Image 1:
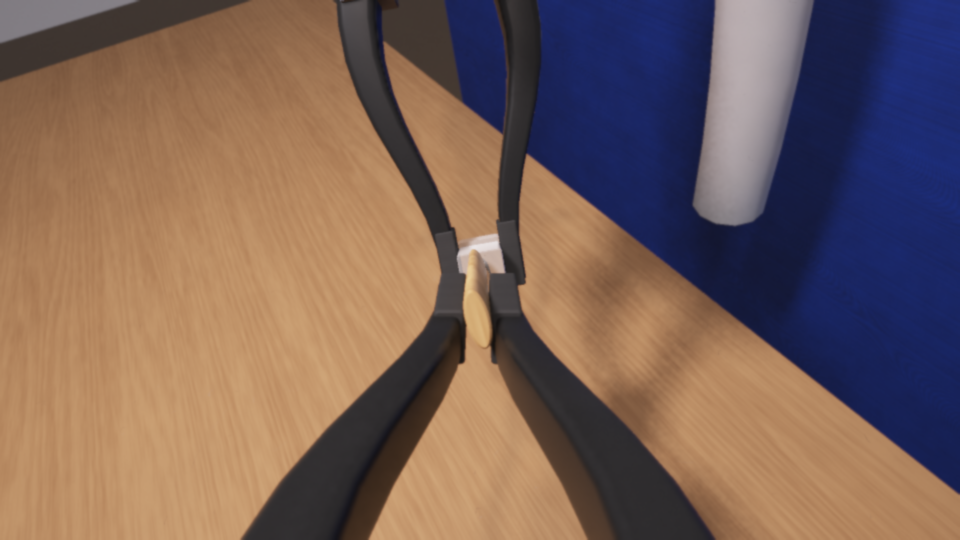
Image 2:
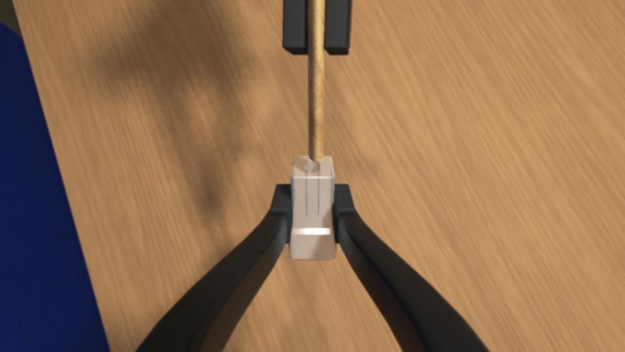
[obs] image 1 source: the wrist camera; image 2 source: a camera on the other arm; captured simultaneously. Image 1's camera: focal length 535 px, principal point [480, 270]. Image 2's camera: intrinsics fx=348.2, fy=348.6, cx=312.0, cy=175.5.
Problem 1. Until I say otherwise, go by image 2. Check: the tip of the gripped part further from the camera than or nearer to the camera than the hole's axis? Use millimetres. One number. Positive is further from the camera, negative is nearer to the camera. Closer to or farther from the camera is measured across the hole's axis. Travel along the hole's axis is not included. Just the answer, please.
-7.6

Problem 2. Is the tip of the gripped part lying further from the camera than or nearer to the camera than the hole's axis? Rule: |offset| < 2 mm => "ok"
Nearer

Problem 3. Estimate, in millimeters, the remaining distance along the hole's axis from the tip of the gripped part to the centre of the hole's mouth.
6.0 mm

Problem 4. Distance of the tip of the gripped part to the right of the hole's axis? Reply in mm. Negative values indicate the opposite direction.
1.2

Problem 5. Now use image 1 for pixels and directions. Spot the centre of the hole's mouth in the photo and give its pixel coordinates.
[484, 285]

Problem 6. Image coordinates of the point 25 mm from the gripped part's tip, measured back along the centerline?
[477, 282]

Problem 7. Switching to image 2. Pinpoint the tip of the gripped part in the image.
[315, 156]

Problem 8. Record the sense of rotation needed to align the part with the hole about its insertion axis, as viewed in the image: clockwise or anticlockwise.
clockwise

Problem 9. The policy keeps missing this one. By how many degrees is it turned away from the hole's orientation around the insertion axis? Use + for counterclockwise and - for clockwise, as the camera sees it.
5°

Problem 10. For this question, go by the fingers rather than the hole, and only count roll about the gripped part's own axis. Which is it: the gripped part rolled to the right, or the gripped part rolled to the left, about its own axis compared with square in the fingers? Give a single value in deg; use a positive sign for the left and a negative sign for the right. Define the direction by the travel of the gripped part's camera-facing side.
-15

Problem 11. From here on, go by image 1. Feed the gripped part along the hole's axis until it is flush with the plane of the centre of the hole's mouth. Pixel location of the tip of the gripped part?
[477, 264]

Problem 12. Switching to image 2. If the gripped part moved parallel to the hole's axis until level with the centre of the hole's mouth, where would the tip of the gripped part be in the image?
[315, 172]

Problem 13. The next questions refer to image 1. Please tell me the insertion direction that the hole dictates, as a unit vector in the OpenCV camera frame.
[0.00, -0.17, 0.99]

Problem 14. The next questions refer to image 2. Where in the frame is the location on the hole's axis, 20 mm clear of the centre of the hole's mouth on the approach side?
[312, 113]

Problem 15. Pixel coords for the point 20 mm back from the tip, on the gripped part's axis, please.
[315, 100]

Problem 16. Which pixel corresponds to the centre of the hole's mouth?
[312, 165]

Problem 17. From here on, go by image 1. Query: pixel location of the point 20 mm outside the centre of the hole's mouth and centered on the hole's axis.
[485, 298]

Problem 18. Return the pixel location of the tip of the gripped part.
[477, 267]

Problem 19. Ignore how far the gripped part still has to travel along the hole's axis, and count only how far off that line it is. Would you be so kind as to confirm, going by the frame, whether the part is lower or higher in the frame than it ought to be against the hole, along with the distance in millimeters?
Higher, 7.3 mm
